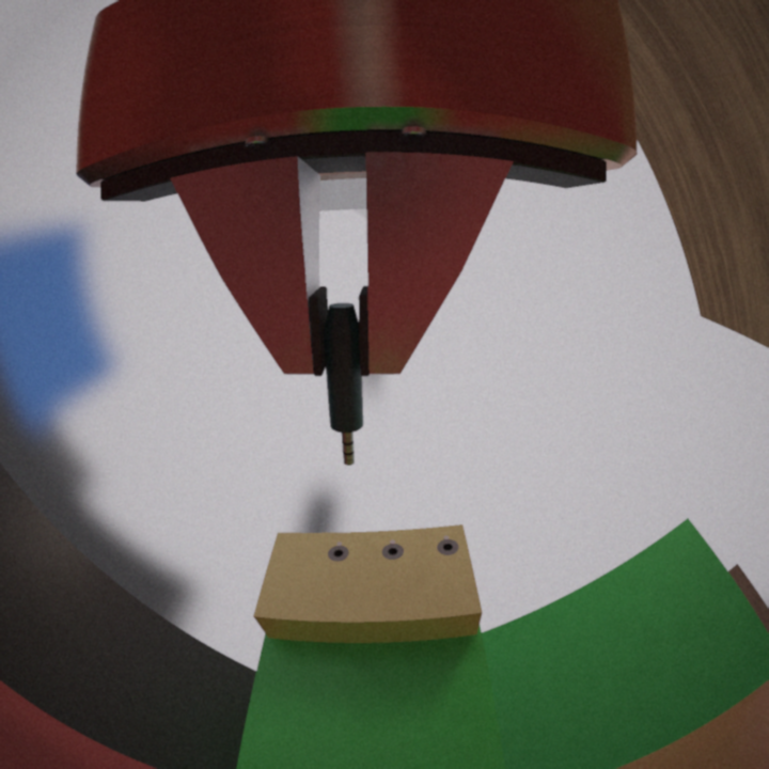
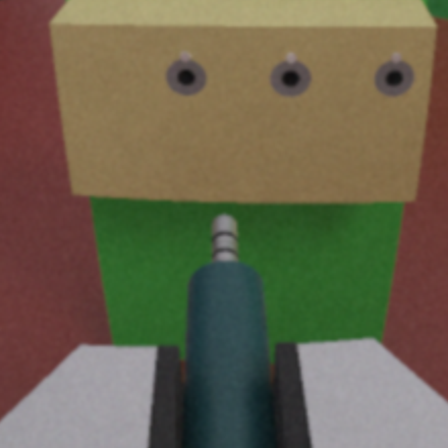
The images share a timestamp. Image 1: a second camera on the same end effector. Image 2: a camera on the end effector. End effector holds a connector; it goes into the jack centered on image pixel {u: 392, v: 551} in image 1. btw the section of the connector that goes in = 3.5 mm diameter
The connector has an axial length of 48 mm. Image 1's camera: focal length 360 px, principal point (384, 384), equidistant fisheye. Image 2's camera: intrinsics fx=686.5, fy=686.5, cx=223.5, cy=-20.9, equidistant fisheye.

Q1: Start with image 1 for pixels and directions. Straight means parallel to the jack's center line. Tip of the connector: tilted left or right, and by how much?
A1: Left by 5°
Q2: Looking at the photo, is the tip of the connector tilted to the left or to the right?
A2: To the left.
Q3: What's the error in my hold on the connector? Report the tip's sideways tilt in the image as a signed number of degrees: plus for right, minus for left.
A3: -5°
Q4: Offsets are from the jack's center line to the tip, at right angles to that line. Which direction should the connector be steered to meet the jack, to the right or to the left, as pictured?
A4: It should be steered to the right.
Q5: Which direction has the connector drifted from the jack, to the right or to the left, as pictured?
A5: It has drifted to the left.
